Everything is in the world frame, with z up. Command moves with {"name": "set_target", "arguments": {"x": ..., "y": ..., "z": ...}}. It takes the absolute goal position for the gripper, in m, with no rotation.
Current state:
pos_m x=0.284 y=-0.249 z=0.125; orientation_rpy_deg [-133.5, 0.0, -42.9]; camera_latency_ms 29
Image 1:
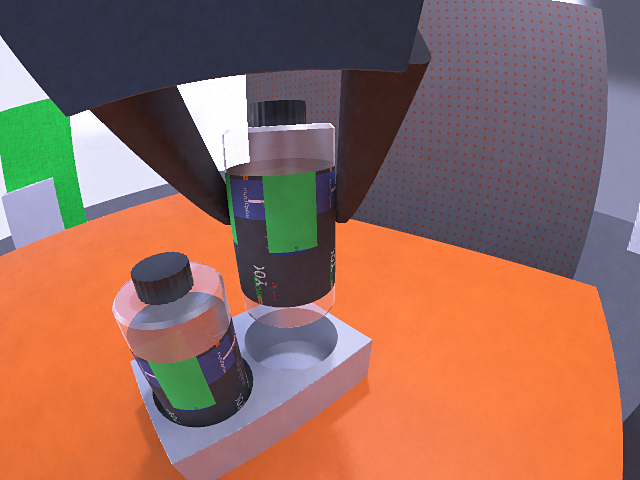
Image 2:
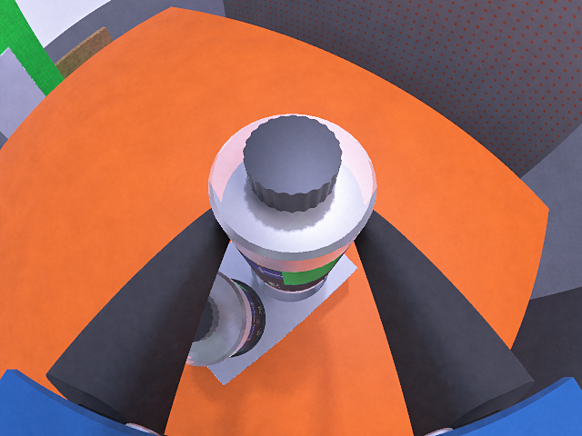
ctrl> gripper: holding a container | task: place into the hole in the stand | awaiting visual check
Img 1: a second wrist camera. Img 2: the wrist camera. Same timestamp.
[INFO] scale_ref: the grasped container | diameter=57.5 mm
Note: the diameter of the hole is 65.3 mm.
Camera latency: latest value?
29 ms
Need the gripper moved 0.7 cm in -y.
{"name": "set_target", "arguments": {"x": 0.284, "y": -0.256, "z": 0.125}}
